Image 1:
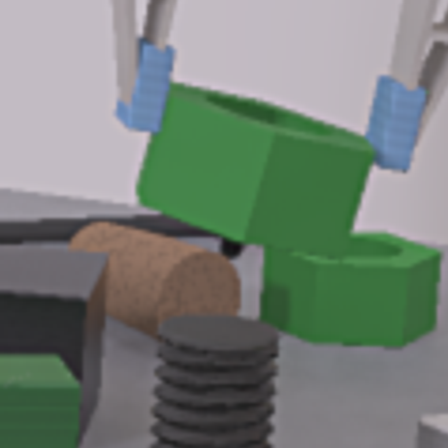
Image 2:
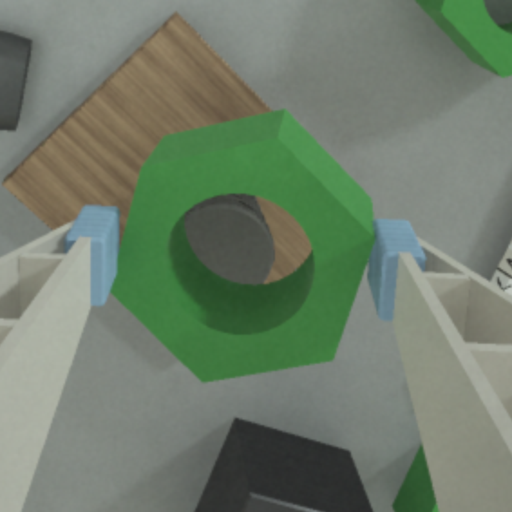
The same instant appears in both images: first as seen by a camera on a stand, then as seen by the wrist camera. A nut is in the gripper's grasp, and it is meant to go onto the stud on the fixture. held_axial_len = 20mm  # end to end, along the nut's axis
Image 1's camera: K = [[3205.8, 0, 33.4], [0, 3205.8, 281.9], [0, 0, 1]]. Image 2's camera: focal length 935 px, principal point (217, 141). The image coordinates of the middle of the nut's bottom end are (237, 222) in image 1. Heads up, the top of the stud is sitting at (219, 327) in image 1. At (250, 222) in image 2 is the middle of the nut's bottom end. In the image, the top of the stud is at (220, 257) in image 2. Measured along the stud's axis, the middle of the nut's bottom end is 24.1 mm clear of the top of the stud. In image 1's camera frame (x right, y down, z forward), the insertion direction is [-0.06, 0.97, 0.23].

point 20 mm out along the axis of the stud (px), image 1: (226, 224)
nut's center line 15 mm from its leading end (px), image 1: (260, 144)
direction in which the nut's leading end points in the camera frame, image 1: [-0.27, 0.95, 0.18]
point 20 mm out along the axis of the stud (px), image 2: (229, 297)
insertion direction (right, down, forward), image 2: [-0.09, -0.26, 0.96]
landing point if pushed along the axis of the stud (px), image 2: (235, 181)
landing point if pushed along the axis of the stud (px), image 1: (228, 350)
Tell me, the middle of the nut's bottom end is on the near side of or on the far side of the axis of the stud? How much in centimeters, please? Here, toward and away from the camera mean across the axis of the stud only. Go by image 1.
1.7 cm to the near side
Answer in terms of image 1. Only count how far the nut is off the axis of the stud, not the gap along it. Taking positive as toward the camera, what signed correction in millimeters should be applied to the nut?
-17 mm
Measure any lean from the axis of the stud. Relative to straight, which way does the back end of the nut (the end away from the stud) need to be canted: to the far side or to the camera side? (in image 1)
Camera side
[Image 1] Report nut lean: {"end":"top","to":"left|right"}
{"end":"top","to":"right"}
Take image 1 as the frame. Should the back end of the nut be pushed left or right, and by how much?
Left, 12°
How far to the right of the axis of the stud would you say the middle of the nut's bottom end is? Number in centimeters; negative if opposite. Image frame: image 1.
0.2
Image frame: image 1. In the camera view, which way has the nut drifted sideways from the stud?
To the right
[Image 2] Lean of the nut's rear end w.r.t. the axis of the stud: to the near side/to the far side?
near side
